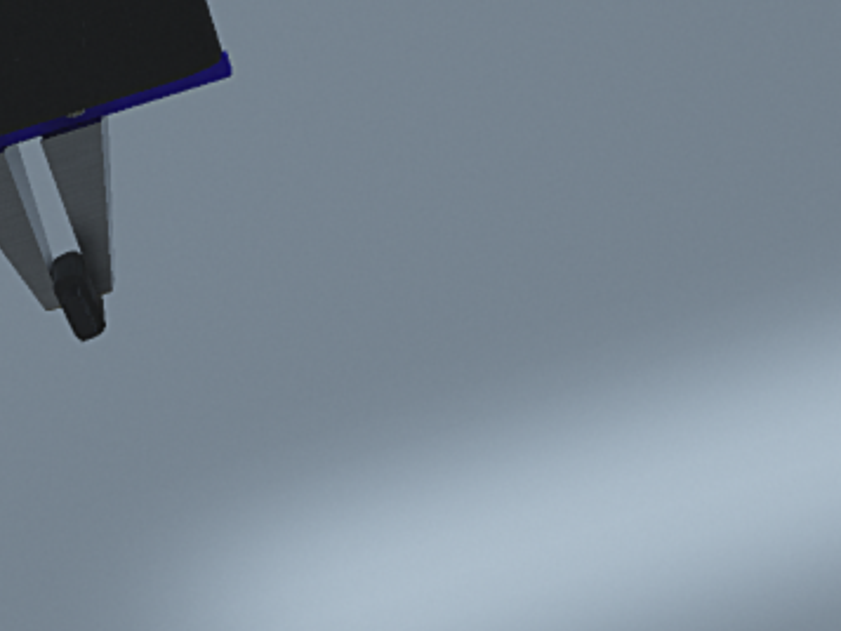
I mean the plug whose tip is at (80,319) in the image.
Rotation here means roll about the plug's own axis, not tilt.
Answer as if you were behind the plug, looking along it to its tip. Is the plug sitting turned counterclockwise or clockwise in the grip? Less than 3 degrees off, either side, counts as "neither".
clockwise

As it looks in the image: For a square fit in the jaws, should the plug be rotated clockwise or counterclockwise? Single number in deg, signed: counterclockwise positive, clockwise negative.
-6

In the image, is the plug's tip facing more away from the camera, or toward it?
toward
